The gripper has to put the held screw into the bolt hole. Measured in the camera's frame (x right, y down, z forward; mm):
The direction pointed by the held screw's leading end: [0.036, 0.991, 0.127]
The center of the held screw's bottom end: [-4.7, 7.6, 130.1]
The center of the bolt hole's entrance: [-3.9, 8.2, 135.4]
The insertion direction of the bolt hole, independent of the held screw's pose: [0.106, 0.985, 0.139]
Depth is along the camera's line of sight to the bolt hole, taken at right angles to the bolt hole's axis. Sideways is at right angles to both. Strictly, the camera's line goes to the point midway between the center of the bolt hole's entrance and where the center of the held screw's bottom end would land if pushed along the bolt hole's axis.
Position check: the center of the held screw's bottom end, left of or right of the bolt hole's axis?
Left
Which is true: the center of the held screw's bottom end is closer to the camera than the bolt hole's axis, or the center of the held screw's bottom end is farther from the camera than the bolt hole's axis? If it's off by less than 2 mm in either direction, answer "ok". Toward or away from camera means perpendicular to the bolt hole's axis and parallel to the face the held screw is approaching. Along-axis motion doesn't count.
Closer
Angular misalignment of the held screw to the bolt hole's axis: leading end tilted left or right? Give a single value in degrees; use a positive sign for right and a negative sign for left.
-4.1
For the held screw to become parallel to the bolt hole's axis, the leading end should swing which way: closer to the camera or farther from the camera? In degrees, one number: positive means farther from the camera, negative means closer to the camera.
+0.5
